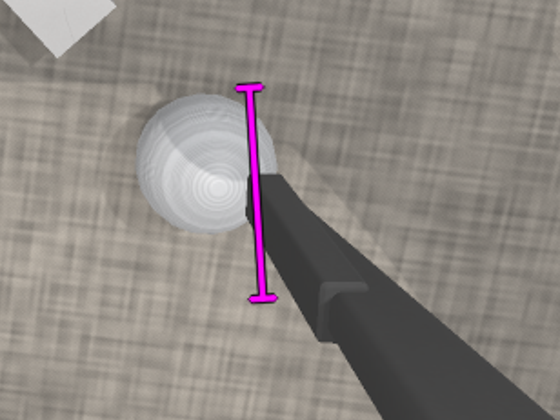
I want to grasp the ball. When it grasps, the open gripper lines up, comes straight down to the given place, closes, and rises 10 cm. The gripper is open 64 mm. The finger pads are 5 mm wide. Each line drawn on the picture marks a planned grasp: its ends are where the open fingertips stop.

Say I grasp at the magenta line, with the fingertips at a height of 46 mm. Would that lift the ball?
No
